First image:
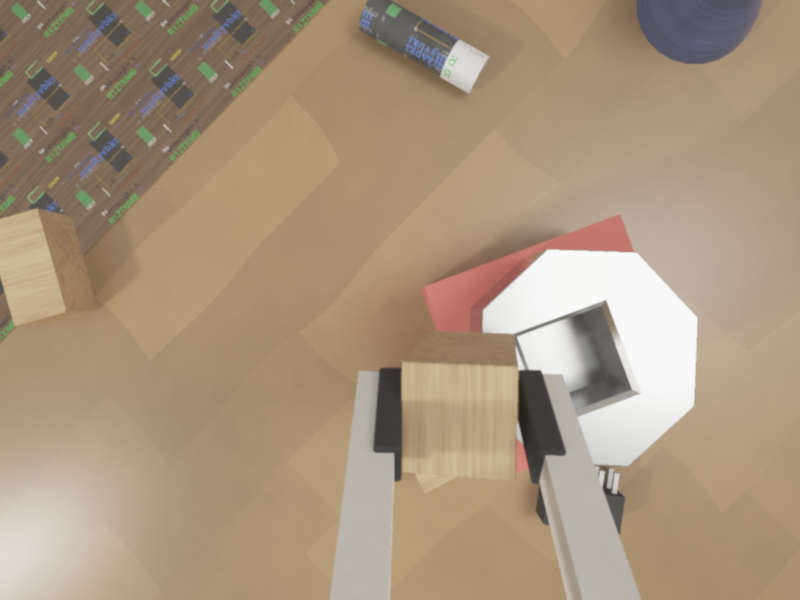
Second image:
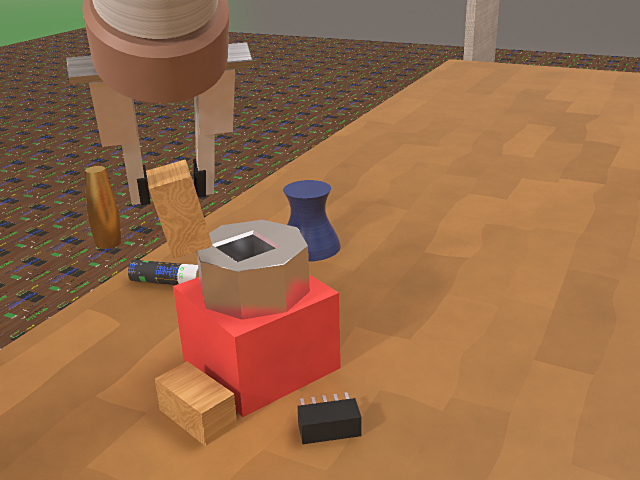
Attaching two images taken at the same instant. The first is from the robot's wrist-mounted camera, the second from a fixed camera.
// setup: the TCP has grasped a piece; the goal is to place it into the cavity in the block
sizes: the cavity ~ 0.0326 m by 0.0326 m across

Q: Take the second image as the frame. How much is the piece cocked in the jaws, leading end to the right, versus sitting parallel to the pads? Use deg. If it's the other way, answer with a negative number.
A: 10
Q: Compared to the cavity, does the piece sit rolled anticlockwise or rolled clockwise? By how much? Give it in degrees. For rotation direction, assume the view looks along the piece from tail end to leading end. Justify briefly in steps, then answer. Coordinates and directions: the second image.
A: Across its leading end, its midline runs from (170, 248) to (209, 236)
Matched to the cavity, that would run from (173, 251) to (207, 233)
So it's rolled about 21° clockwise
Final answer: 21° clockwise
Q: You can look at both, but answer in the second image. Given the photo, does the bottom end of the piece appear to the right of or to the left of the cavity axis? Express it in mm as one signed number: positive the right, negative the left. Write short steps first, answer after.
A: Leading end at (190, 242), cavity at (245, 245)
Gap along the axis ≈ 10.0 mm
Pushed straight in, it lands at (191, 255)
Its miss has a component of 54.6 px to the left
Scale that way ≈ 1.41 px/mm
Offset = 54.6 / 1.41 = 38.7 mm
Final answer: -38.7
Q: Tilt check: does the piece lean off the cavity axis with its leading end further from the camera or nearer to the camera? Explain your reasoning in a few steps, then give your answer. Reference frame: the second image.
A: Leading end at (190, 242)
50 mm back along its center line: (169, 180)
If it were straight, that would be at (182, 176)
The difference has a component of 2.5 px nearer to the camera
At about 0.53 px/mm, that's 2.5 / 0.53 = 4.7 mm
Its tail end leans asin(4.7 / 50) = 5° that way, so its leading end points further from the camera
Final answer: Further
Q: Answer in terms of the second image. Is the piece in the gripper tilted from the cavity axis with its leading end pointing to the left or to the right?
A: Right
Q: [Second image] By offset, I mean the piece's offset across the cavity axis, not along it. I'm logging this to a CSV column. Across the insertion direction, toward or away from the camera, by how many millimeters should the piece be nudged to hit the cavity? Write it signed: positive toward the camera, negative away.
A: -6.6
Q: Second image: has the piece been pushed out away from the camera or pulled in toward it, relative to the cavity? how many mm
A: pulled in toward the camera, 6.6 mm
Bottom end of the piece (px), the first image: (471, 372)
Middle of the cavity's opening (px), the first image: (576, 363)
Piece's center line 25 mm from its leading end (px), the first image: (466, 390)
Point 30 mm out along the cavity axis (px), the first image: (607, 376)
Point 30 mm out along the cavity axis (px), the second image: (242, 207)
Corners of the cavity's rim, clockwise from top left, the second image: (214, 244), (252, 231), (277, 246), (238, 260)
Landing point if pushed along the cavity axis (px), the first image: (467, 368)
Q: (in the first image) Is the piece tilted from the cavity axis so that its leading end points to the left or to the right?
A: Right
